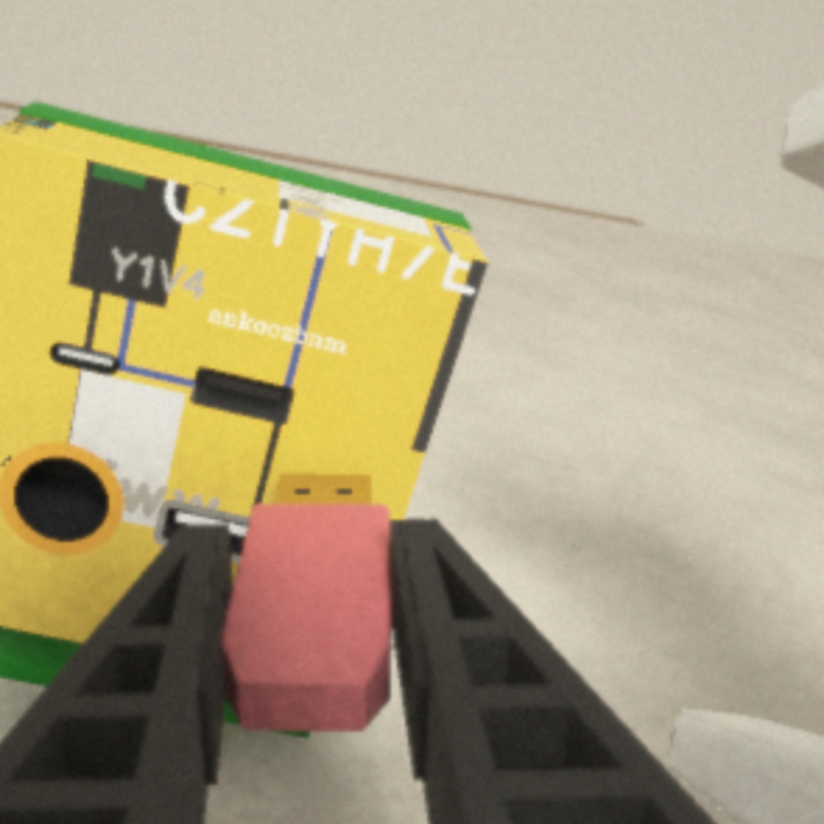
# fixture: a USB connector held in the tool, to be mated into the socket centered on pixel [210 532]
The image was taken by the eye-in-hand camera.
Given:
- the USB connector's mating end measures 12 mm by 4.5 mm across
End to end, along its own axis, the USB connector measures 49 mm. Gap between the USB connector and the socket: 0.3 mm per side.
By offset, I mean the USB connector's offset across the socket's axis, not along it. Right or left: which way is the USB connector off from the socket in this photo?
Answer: It's off to the right.
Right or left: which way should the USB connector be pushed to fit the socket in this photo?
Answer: It should be pushed to the left.
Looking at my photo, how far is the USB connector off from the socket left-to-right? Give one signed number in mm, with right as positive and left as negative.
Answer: +15 mm
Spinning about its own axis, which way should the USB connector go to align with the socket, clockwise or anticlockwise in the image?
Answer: It should go clockwise.
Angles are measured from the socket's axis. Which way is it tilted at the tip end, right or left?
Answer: right
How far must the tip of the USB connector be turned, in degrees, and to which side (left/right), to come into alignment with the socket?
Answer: 4 degrees, left
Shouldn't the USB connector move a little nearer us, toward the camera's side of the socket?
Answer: No
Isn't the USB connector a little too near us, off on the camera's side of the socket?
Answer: Yes
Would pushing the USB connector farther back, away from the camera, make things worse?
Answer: No
